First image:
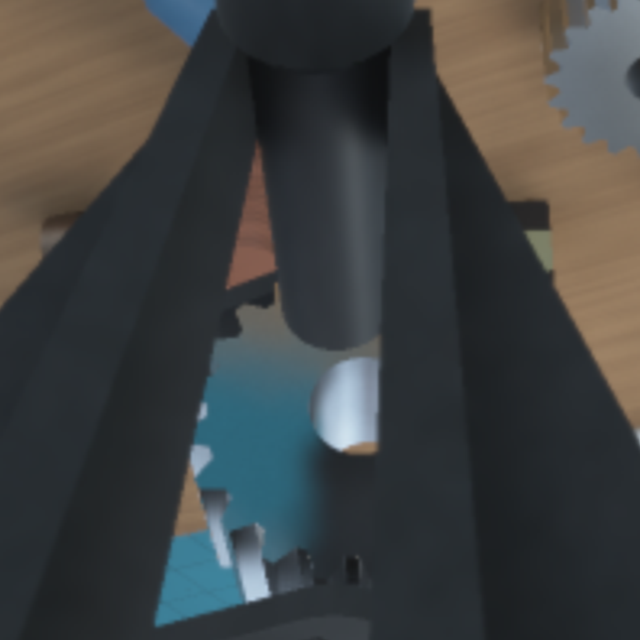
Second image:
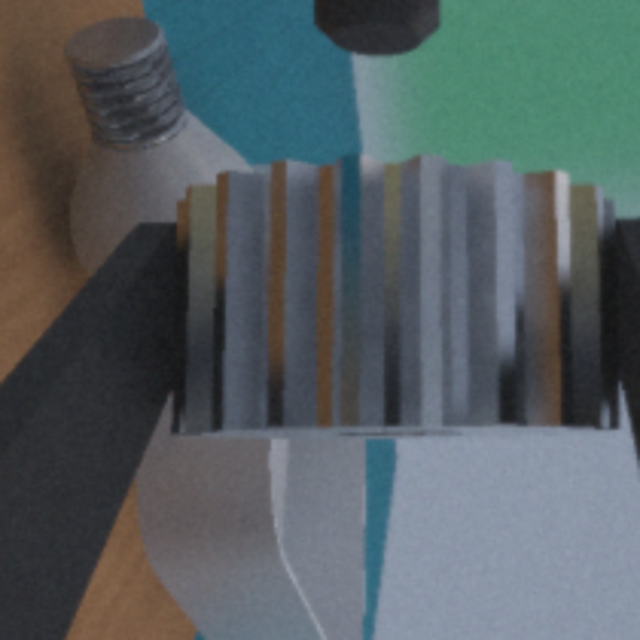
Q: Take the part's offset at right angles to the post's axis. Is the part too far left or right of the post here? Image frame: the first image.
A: right

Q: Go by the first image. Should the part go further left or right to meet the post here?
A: left

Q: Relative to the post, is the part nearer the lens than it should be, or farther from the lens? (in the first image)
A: Nearer

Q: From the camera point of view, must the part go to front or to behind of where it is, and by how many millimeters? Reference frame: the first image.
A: To behind, 2 mm
